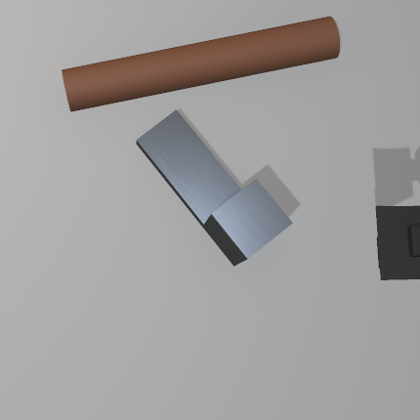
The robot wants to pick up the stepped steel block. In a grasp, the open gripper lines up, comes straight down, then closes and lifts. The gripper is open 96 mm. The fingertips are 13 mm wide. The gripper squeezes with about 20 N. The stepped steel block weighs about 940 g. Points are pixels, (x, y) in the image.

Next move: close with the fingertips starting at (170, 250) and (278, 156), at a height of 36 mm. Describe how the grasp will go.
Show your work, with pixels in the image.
Way in: clear.
The fingers overlap it by 31 mm from their tips.
Width at the pads: 36 mm
Once gripped, the pads press on it head-on.
Weight: about 940 g
Center of mass: (227, 207), 1 mm horizontally from the middle of where it's gripped
The pads can hold that.
Answer: It's held firmly, and lifts cleanly.
